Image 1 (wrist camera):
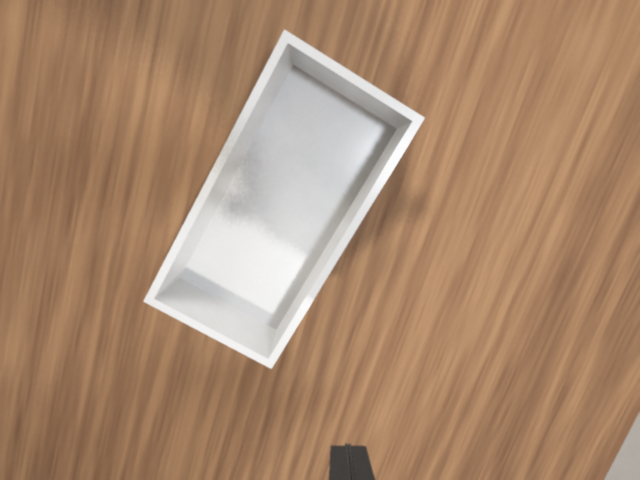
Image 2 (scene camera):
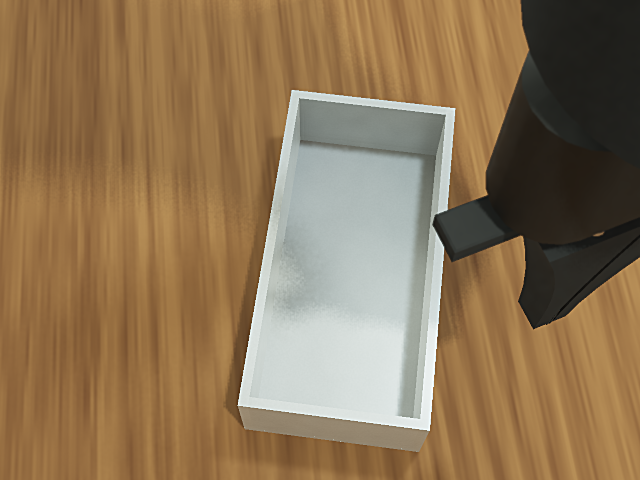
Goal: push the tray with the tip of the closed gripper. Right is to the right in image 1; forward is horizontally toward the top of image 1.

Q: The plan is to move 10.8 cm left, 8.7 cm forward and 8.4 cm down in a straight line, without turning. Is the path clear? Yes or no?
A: Yes
